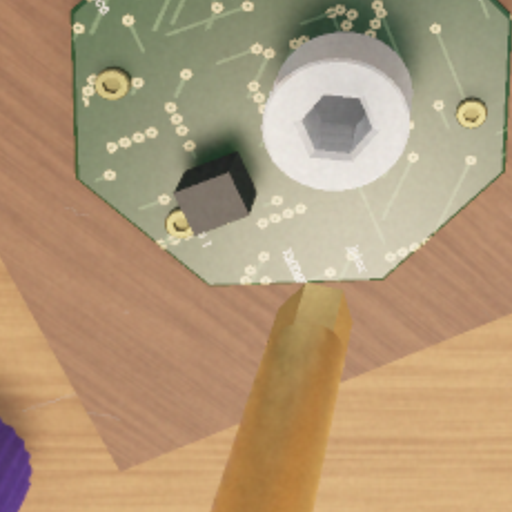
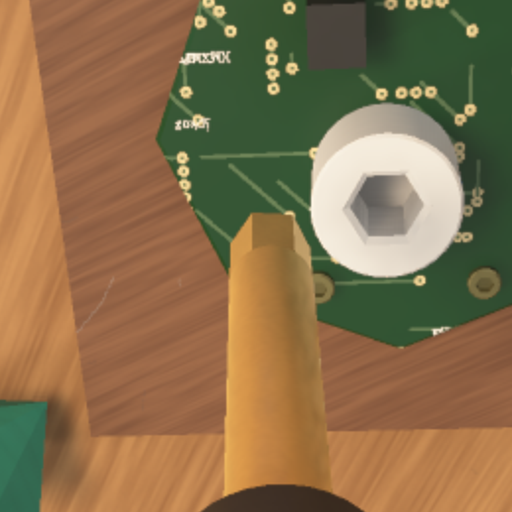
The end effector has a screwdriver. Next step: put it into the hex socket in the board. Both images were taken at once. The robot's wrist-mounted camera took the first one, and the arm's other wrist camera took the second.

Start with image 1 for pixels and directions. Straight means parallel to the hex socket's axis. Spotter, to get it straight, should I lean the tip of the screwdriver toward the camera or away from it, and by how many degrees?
Toward the camera, 2.7°

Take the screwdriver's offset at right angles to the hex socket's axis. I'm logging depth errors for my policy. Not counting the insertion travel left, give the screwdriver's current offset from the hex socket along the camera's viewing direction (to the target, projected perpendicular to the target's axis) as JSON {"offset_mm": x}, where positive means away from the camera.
{"offset_mm": 14}

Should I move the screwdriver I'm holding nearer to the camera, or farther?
I should move it nearer.

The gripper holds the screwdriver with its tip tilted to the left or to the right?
The tip is tilted to the right.

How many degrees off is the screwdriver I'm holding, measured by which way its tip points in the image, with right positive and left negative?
1.8°

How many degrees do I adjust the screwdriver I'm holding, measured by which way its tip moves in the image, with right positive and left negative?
-1.8°

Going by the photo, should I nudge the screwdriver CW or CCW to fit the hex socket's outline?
Nudge it 6.5° CCW.

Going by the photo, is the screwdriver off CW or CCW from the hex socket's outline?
It's off 6.5° CW.
